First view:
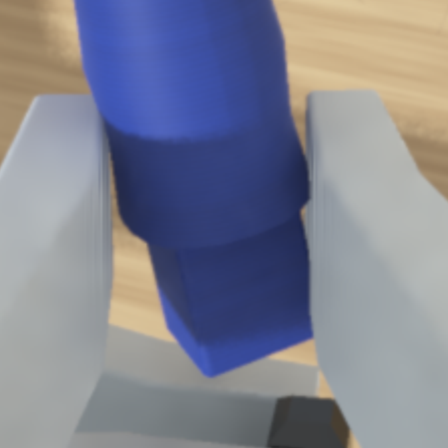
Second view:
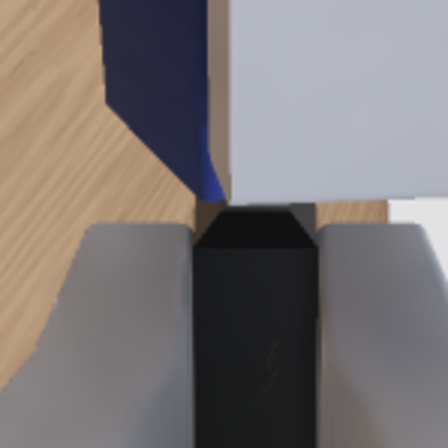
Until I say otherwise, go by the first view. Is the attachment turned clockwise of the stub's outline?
No.

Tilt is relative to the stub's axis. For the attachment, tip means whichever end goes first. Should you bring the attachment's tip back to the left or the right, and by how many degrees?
The left, 11°

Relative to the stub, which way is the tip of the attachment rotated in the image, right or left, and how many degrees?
Right, 11 degrees

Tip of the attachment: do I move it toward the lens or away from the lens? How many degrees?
Away from the lens, 3°

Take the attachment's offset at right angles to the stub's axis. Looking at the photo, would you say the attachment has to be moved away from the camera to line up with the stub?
No

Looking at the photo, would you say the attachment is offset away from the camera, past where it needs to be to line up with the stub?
Yes

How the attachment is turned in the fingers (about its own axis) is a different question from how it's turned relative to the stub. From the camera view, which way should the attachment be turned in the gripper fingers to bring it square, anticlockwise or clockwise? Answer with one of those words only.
clockwise

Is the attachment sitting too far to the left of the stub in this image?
Yes

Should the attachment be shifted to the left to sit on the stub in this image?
No
